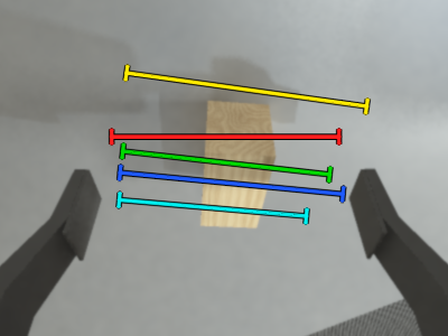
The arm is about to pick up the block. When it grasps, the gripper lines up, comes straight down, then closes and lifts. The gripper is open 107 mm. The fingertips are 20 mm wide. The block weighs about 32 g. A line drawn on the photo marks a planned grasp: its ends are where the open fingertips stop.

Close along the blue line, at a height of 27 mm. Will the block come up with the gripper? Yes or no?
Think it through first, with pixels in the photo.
Open fingertips: [120, 172] and [342, 194]
Way in: clear.
The fingers overlap it by 6 mm from their tips.
Width at the pads: 29 mm
Once gripped, the pads press on it head-on.
Weight: about 32 g
Center of mass: [233, 167], 1 mm horizontally from the middle of where it's gripped
The pads can hold that.
Answer: Yes
